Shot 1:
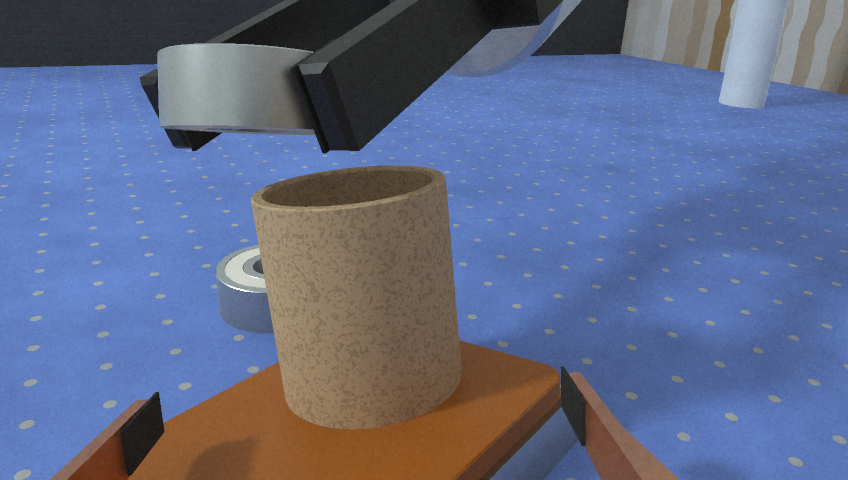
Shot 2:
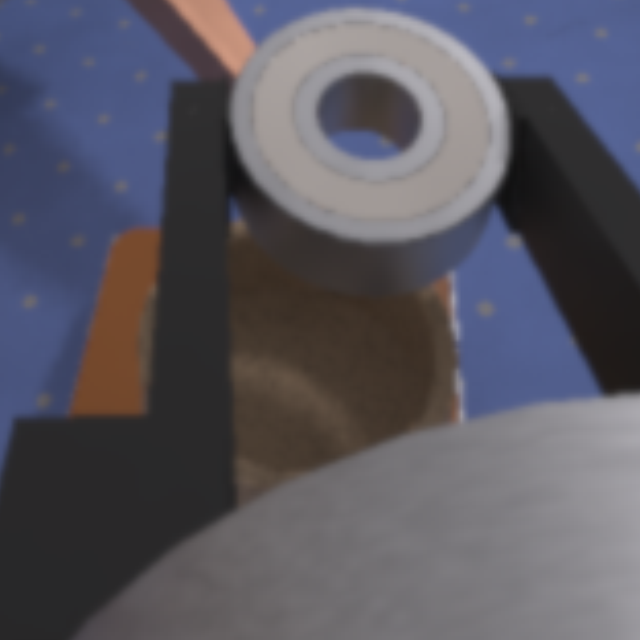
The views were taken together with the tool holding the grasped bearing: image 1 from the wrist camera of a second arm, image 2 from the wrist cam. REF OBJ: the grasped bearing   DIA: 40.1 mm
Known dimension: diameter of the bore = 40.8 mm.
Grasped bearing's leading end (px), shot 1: (256, 130)
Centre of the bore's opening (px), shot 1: (349, 184)
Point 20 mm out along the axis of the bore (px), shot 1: (338, 101)
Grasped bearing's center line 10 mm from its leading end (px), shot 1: (255, 85)
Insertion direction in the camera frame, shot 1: [0.09, 0.95, 0.28]
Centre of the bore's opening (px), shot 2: (296, 335)
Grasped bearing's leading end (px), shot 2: (359, 172)
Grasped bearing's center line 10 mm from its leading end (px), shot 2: (365, 135)
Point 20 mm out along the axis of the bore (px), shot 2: (301, 245)
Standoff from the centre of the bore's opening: 15.9 mm
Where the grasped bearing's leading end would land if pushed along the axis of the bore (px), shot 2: (353, 241)
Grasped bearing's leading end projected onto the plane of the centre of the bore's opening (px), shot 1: (267, 199)
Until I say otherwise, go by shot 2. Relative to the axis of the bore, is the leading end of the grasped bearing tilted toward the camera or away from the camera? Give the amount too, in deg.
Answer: 12° away
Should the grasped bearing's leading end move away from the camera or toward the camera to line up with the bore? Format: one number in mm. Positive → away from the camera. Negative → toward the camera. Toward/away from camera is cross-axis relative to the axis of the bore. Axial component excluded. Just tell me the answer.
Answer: -18.7
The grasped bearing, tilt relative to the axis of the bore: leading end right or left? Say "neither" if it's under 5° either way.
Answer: neither
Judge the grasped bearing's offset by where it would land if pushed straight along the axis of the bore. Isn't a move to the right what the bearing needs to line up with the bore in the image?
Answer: No
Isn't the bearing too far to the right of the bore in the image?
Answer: Yes
